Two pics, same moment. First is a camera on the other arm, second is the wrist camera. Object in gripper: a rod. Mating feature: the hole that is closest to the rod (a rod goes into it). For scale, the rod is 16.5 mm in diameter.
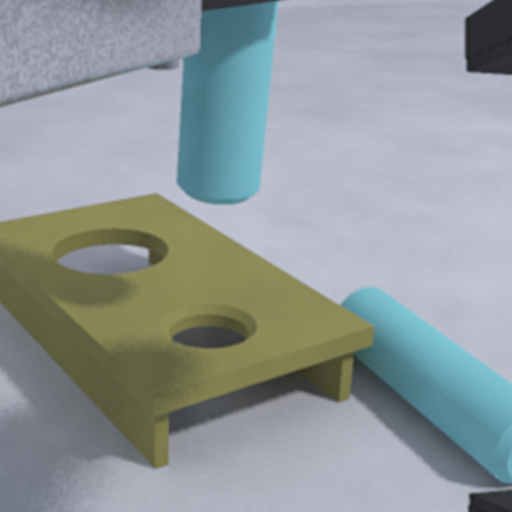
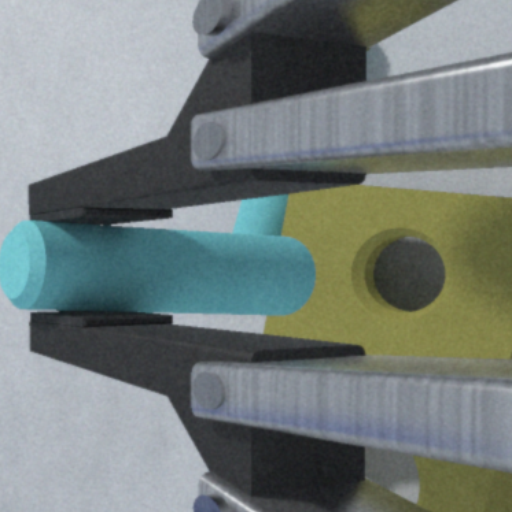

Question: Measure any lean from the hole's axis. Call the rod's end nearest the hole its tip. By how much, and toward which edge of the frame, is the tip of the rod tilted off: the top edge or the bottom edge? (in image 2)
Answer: 3° toward the bottom edge
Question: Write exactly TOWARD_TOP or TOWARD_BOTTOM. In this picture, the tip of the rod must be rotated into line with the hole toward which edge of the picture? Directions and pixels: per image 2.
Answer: TOWARD_TOP
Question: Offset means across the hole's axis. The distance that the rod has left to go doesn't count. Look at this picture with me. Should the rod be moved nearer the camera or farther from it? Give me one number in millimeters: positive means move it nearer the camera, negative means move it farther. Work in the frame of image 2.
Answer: +1.9 mm
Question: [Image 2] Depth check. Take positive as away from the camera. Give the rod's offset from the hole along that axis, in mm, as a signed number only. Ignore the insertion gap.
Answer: +1.9
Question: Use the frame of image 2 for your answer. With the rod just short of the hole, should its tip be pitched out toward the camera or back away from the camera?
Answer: Back away from the camera
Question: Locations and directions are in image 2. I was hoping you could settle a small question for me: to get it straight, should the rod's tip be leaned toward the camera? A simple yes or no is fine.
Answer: No
